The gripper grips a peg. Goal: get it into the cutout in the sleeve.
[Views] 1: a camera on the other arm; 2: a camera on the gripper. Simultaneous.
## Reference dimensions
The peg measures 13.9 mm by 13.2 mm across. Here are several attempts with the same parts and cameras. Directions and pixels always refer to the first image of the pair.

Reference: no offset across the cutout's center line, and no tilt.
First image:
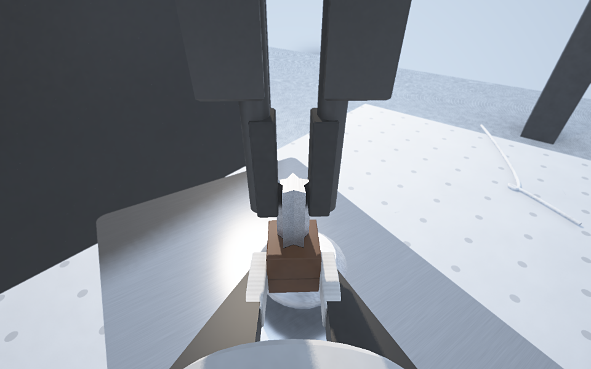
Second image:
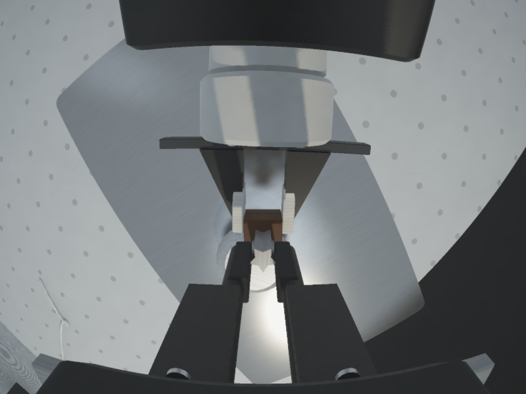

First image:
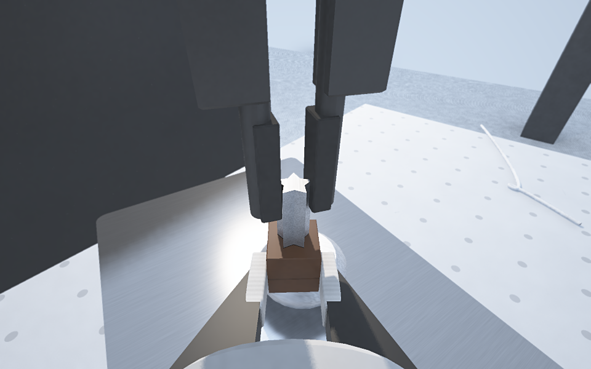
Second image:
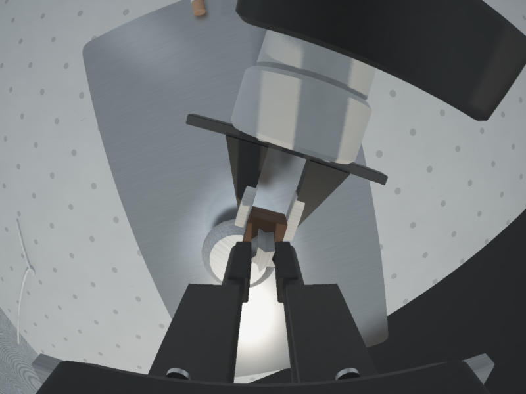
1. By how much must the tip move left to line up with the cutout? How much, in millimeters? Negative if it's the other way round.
0.0

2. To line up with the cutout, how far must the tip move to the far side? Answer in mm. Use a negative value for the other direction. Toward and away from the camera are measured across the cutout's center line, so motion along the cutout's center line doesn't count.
0.0

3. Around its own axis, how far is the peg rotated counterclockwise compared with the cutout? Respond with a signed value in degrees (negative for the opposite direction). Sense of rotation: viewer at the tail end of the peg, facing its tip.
0
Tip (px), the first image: [293, 237]
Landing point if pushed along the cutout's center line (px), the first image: [293, 237]

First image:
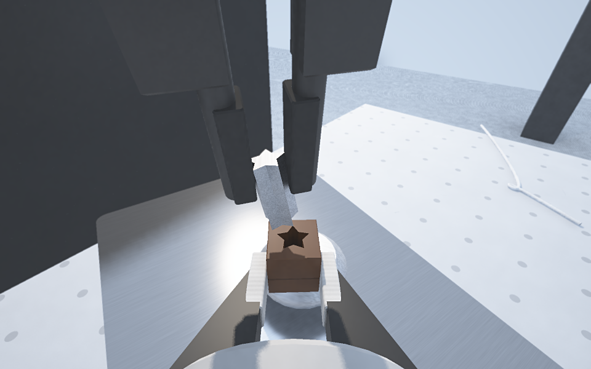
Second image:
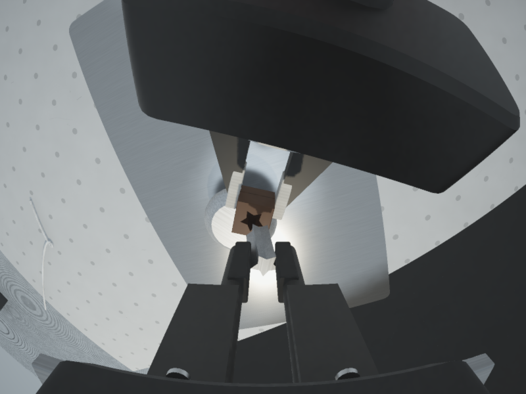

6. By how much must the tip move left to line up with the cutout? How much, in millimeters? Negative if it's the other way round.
-4.6

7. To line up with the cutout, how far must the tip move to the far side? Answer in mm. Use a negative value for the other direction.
-0.4

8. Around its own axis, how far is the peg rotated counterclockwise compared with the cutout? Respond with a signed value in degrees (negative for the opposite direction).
3
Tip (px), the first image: [282, 218]
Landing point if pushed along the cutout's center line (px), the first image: [282, 237]

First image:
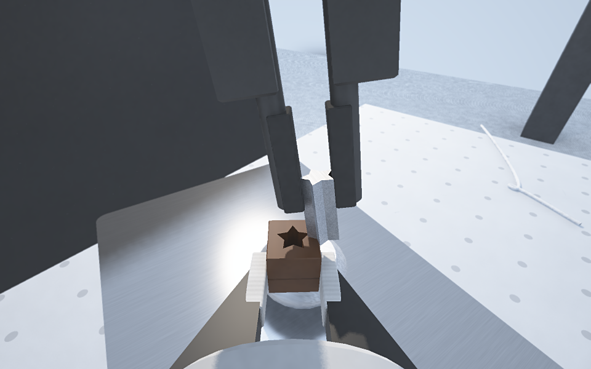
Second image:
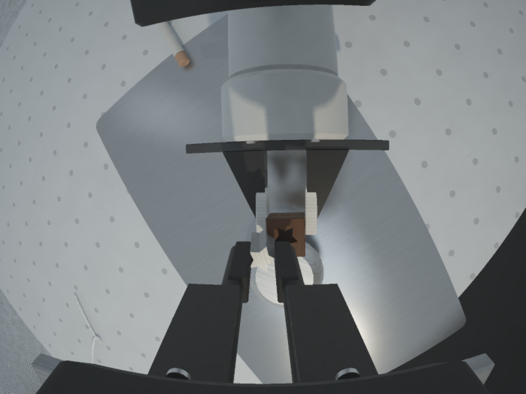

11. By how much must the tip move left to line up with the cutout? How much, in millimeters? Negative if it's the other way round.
13.5

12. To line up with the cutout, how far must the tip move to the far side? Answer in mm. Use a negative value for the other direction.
-1.5

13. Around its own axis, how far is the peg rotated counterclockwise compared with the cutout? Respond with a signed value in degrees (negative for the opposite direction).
15
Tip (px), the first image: [324, 234]
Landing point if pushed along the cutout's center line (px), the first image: [324, 237]

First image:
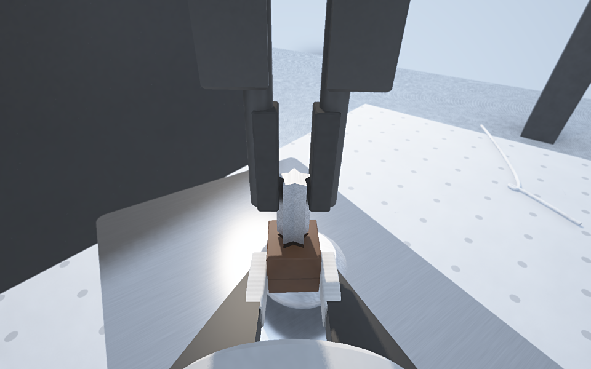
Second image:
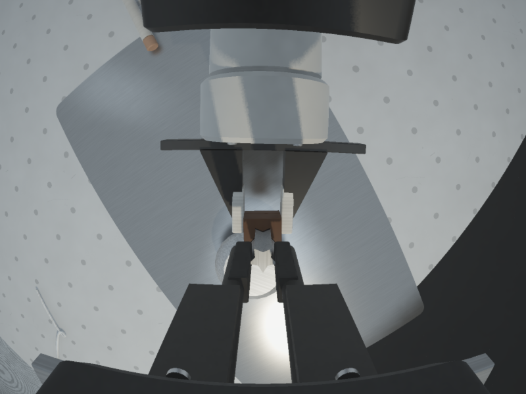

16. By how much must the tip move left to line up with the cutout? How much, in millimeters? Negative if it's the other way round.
-0.1

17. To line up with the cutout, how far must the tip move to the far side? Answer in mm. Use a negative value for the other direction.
0.0

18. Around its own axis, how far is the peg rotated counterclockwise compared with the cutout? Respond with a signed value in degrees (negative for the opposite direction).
-1
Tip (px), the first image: [292, 234]
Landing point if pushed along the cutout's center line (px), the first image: [292, 237]
